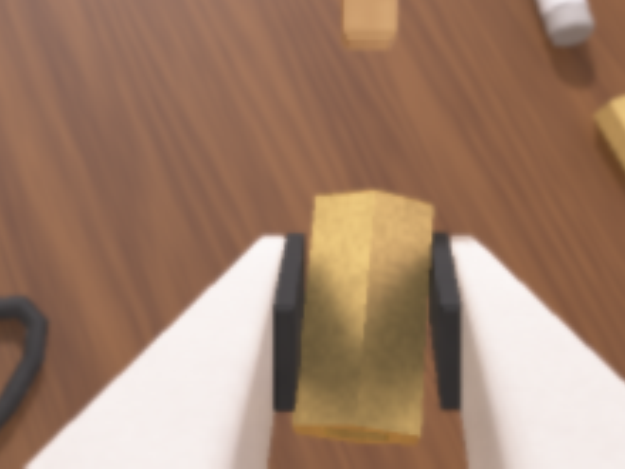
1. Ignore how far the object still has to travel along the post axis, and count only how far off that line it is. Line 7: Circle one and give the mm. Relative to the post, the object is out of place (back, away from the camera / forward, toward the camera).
Back, away from the camera, 4.3 mm

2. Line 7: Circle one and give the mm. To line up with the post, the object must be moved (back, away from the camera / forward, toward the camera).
Forward, toward the camera, 4.3 mm

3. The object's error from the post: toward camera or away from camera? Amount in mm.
Away from camera, 4.3 mm.

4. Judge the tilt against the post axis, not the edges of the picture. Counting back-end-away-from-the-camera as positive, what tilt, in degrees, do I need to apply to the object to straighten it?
7 degrees

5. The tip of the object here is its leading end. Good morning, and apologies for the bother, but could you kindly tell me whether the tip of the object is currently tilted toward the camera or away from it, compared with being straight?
Away

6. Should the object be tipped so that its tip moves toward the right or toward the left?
Its tip should move toward the left.

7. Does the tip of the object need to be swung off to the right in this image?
No.
